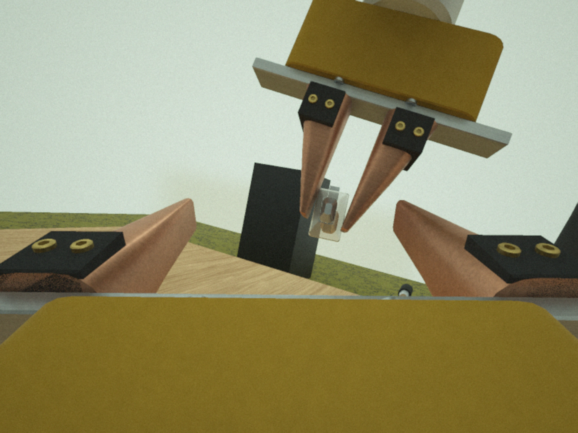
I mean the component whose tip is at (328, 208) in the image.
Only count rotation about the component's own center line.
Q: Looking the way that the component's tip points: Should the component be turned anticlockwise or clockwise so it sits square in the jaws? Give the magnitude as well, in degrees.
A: 9.5 deg anticlockwise
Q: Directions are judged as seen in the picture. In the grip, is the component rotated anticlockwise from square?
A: yes
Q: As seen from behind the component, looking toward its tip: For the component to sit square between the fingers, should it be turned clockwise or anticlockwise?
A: anticlockwise
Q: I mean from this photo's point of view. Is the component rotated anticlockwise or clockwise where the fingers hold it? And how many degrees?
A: 9.5 deg anticlockwise
